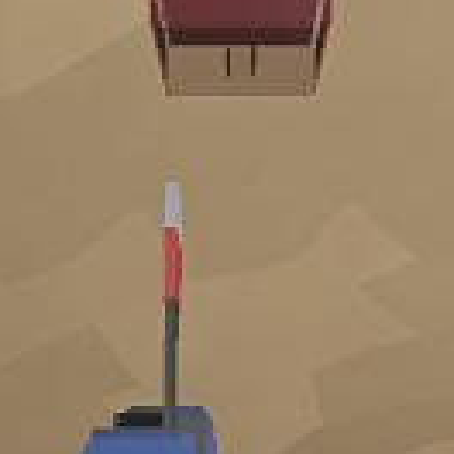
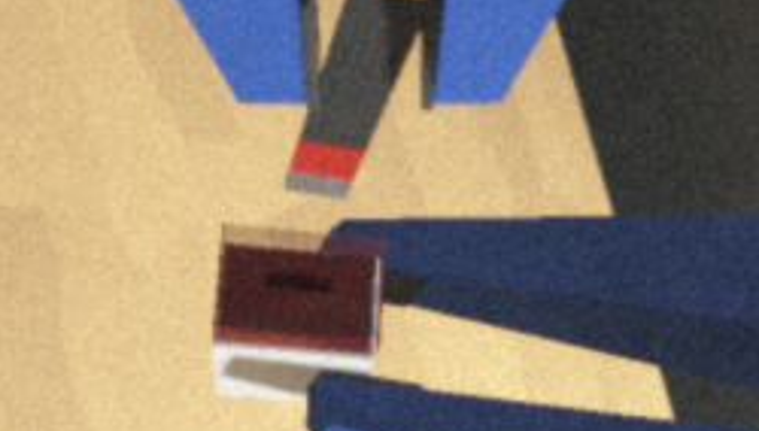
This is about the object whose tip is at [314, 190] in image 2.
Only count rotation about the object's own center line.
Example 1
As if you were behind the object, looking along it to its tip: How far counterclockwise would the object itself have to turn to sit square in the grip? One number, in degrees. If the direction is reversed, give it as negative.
2.0
